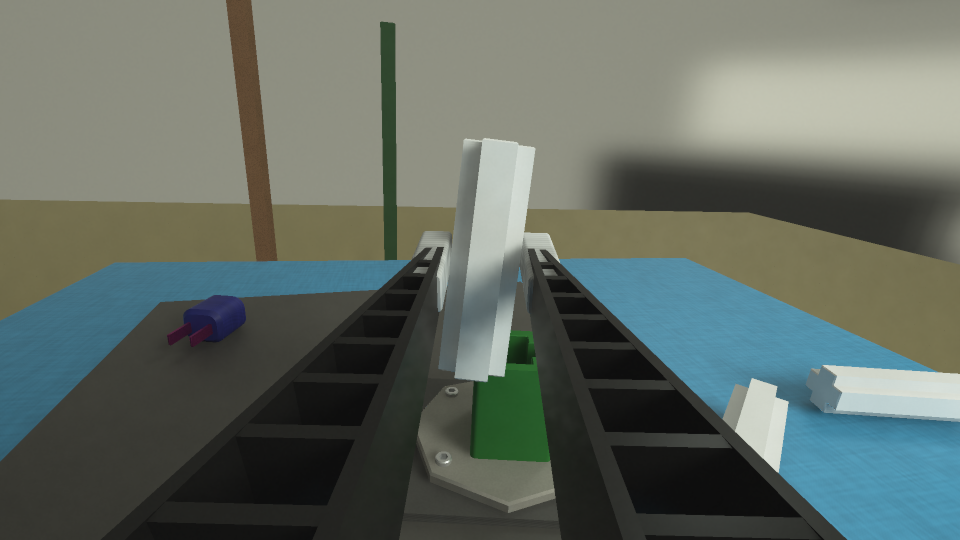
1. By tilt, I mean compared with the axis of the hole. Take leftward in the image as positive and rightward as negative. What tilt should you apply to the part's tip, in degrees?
-3°

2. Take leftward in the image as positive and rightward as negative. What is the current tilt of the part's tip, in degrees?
3°

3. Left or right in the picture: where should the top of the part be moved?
Left

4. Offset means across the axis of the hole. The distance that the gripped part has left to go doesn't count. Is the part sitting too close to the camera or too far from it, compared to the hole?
Too close

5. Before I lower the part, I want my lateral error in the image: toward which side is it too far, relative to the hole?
The left.

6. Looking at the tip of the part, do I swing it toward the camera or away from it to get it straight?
Away

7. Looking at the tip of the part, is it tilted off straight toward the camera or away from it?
Toward

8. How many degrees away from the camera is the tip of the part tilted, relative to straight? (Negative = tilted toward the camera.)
-10°
